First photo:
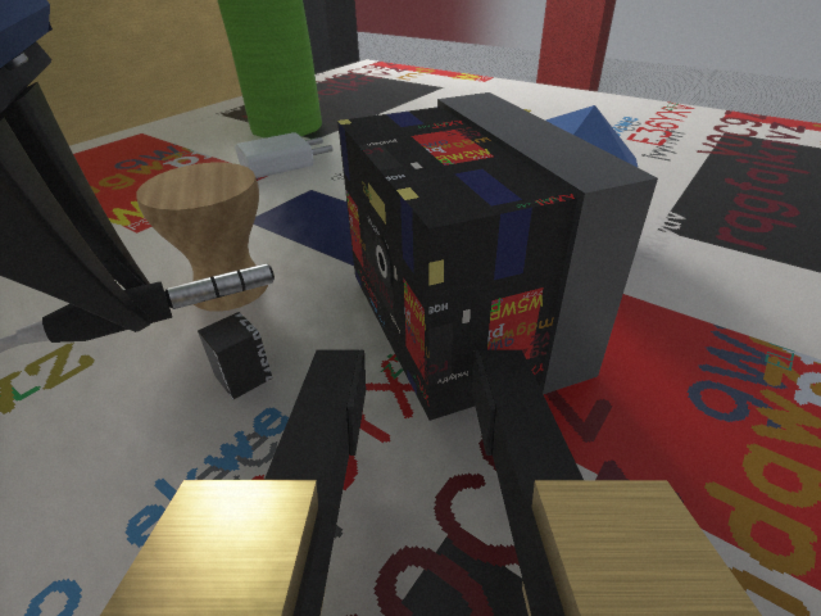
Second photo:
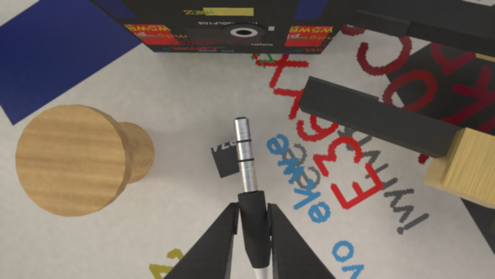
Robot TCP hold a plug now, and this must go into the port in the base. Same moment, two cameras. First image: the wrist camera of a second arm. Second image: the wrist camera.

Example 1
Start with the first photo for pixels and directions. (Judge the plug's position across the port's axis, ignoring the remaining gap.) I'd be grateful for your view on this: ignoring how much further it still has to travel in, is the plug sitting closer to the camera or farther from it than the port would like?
closer
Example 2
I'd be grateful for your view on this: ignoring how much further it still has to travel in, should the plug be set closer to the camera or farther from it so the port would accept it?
farther
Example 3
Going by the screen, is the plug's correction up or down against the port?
The correction is down on the screen.
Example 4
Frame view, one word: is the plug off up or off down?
up
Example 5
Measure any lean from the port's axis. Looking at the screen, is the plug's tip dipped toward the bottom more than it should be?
No
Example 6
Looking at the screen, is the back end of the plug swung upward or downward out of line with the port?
downward
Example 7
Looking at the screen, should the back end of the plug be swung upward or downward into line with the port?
upward
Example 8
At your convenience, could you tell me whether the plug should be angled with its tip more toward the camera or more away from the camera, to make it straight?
Toward
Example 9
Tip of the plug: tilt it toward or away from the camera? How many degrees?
Toward, 10°
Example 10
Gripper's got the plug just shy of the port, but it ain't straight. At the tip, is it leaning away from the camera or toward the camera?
Away
